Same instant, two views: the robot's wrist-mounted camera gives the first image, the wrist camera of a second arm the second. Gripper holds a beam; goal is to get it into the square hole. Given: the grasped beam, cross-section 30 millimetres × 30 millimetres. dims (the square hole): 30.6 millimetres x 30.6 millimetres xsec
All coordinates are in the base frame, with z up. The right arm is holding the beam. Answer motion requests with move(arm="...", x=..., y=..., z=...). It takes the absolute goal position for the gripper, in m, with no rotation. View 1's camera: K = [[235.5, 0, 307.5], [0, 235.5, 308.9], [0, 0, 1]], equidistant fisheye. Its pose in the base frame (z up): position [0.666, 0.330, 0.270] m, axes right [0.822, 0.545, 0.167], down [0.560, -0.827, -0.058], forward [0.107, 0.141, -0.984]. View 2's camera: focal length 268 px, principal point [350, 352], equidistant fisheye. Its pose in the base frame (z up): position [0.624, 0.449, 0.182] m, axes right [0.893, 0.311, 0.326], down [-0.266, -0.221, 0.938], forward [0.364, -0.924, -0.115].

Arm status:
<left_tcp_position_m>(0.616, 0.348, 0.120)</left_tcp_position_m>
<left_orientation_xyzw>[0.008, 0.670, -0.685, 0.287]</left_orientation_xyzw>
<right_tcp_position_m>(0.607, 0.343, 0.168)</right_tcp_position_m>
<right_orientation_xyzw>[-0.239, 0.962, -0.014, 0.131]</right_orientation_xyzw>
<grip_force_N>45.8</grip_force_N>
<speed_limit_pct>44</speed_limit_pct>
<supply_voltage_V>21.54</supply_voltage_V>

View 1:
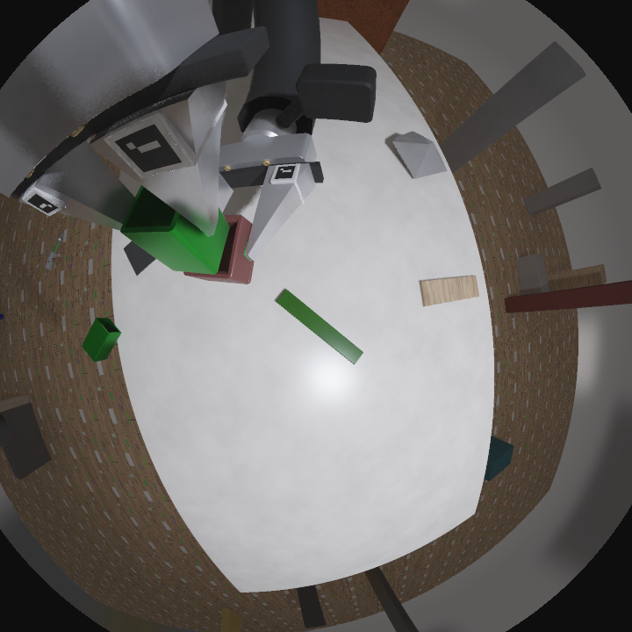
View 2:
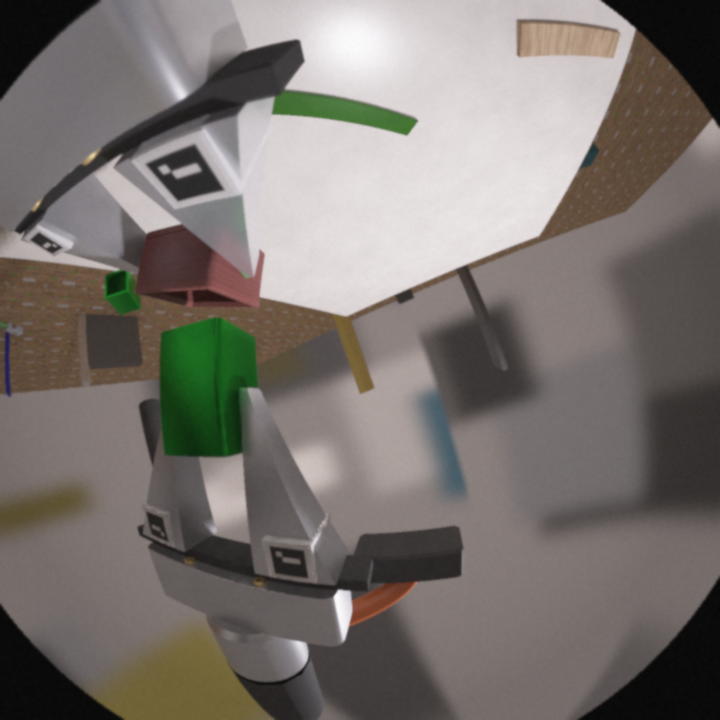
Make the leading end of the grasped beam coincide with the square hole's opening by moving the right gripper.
move(arm="right", x=0.606, y=0.349, z=0.154)
